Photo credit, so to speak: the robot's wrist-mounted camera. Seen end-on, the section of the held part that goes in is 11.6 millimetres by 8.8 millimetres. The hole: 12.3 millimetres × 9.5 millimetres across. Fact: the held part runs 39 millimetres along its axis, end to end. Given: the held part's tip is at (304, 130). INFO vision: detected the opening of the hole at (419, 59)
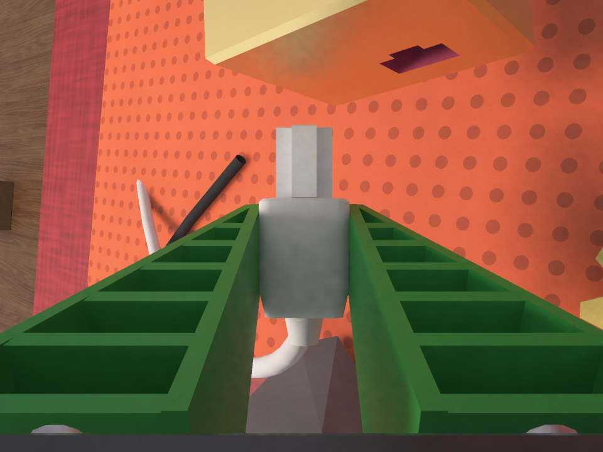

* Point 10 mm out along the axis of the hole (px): (422, 114)

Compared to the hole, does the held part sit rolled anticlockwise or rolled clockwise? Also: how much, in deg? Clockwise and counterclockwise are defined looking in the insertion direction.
Clockwise, 40°

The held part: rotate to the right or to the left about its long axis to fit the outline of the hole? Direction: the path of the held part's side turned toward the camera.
Left

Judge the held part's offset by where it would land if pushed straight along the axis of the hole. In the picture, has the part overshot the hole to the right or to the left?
It has overshot to the left.

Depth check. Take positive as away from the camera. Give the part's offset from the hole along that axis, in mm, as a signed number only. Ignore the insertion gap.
+14.9

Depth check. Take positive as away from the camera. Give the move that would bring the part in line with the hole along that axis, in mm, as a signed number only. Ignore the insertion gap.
-14.9
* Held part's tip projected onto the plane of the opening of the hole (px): (302, 95)
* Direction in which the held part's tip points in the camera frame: [0.00, -1.00, 0.03]

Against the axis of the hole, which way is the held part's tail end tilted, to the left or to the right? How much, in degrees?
Left, 2°

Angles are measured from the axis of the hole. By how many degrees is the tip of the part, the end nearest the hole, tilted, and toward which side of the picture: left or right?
2° to the right
